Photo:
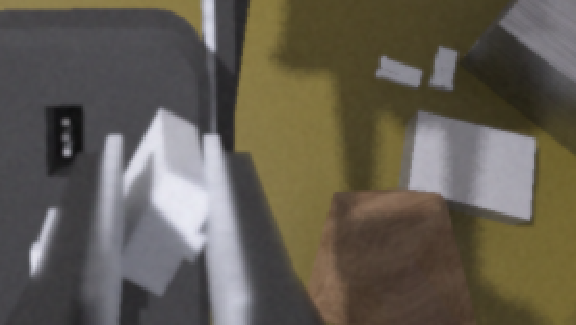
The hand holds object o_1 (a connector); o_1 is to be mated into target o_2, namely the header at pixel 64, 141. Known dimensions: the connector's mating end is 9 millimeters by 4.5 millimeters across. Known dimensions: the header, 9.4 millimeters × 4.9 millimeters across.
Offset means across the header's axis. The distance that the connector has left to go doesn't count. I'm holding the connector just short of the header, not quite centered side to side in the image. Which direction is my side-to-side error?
Rightward.
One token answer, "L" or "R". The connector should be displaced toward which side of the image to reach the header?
L
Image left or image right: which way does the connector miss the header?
Image right
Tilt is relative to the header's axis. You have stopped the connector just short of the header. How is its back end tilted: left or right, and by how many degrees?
Right, 2°
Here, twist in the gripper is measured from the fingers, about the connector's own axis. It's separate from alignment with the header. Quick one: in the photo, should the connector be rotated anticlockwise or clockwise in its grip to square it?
It should be rotated anticlockwise in its grip.
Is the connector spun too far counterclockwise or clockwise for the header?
Clockwise
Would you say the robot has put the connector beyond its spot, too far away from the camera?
No
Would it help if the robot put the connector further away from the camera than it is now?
Yes
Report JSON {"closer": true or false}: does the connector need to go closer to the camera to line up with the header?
{"closer": false}
